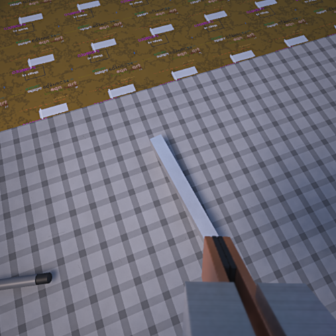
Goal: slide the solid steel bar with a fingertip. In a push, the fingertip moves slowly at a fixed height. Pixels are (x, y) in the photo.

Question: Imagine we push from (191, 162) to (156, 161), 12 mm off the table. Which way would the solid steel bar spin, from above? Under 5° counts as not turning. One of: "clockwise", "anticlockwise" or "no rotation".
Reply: anticlockwise

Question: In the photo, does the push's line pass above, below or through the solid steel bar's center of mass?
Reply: Above it

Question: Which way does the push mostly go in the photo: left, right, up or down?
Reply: left
